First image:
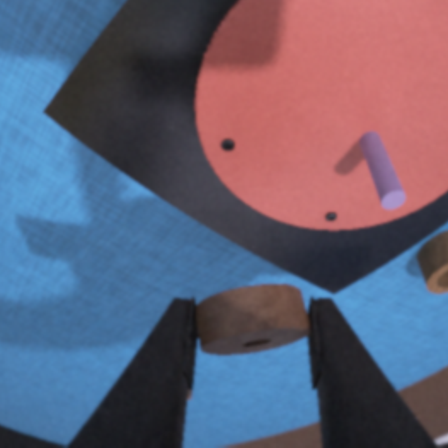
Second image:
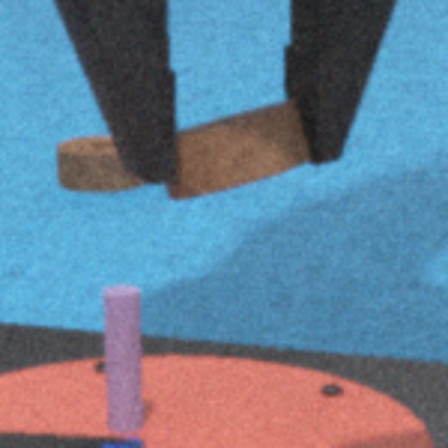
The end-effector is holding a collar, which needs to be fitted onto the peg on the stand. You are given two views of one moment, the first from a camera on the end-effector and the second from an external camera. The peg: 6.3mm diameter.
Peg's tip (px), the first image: (393, 200)
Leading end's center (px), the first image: (248, 302)
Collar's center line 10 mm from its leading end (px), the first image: (255, 338)
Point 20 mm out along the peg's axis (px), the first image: (417, 265)
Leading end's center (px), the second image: (239, 179)
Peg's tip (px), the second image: (121, 290)
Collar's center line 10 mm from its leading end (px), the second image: (225, 128)
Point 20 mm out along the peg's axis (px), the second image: (118, 177)
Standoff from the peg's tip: 10.1 mm
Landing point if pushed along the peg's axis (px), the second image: (239, 231)
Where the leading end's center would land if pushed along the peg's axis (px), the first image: (248, 272)

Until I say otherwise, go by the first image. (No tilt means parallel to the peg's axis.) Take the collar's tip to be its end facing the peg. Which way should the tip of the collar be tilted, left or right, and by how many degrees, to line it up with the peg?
Right, 7 degrees

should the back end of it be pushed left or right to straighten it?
left

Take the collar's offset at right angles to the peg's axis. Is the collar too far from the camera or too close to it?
Too far from the camera, by 19.0 mm.

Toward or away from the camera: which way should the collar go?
Toward the camera

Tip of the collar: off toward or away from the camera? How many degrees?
Toward, 15°

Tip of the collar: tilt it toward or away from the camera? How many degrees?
Away, 15°

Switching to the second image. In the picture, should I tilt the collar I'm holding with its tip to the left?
Yes

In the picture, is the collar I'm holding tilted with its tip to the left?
No
